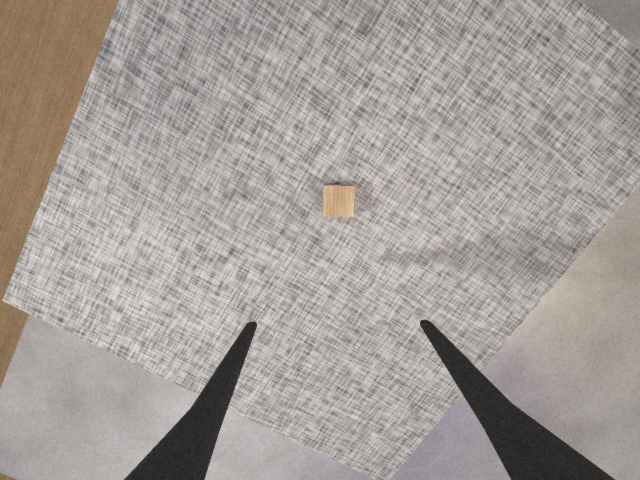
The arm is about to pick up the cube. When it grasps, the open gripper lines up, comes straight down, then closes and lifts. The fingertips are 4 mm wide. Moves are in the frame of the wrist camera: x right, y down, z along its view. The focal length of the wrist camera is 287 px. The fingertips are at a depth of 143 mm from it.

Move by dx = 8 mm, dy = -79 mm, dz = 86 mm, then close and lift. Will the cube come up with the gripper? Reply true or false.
true

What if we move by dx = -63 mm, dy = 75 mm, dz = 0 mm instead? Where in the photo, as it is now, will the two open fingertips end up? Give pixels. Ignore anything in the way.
(130, 476) and (293, 473)

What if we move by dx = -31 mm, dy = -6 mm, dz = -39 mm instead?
(147, 341) and (372, 338)

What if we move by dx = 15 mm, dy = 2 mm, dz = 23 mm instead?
(292, 316) and (432, 314)

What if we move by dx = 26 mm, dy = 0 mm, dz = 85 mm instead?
(312, 293) and (414, 292)

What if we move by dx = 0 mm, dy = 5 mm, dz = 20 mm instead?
(264, 322) and (407, 320)

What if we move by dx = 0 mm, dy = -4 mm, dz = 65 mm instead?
(276, 293) and (388, 291)

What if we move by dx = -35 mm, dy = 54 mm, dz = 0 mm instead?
(186, 433) and (349, 431)

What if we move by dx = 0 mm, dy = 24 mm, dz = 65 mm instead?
(276, 331) and (388, 330)
